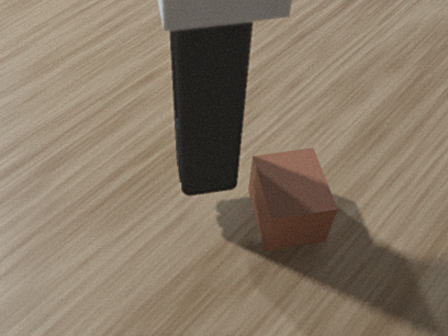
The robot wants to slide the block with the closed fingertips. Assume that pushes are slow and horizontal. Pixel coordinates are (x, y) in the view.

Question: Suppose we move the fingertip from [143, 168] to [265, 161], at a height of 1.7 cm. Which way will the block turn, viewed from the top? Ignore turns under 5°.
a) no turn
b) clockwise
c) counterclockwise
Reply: b
